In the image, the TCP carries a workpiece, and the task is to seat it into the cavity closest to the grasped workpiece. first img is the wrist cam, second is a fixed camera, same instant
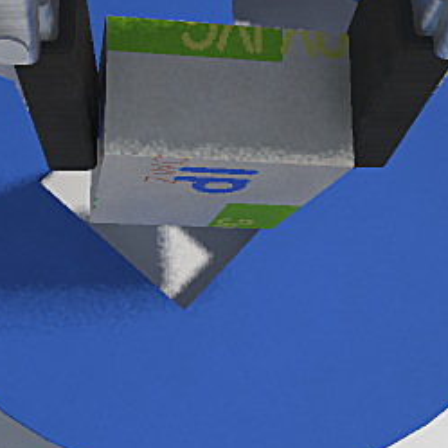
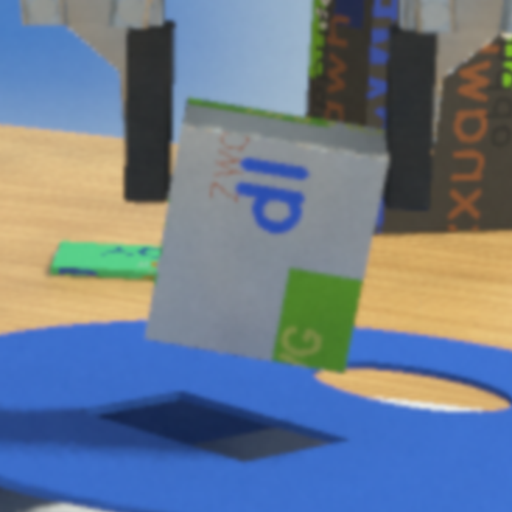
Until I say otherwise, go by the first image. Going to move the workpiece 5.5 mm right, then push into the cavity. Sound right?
Not yet. That move goes the wrong way. Swing the workpiece's back end 8° left and 6° farther from the camera, pivoting on its bottom. Roll it 43° clockwise, as seen from its back end. Move the workpiece 5.5 mm left. Then slide it straight in.
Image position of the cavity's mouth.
(153, 200)
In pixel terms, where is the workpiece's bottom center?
(182, 175)
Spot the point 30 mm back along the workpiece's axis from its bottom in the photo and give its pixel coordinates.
(216, 116)
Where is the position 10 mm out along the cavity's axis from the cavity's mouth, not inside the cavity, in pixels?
(153, 181)
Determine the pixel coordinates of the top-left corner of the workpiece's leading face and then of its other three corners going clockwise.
(91, 121), (270, 131), (271, 229), (89, 222)
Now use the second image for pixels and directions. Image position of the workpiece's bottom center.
(245, 338)
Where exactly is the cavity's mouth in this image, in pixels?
(210, 424)
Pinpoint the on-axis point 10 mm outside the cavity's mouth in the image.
(213, 370)
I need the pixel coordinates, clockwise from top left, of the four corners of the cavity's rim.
(74, 409), (181, 390), (351, 439), (243, 462)
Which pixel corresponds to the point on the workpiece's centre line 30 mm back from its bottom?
(275, 178)
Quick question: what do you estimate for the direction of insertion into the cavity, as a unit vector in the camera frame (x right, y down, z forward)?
[-0.03, 0.98, 0.21]
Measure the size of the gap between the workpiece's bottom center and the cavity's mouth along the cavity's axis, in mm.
16.8 mm
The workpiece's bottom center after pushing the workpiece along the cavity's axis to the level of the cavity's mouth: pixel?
(240, 429)
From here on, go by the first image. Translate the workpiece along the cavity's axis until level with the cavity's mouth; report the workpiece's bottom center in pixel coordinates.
(177, 208)
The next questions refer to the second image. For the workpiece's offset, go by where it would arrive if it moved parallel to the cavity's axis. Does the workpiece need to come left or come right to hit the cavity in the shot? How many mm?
Left, 5.4 mm
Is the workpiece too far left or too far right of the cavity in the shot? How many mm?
Right, 5.4 mm
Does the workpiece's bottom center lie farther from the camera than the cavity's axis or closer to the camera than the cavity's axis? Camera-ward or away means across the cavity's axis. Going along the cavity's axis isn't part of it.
Closer
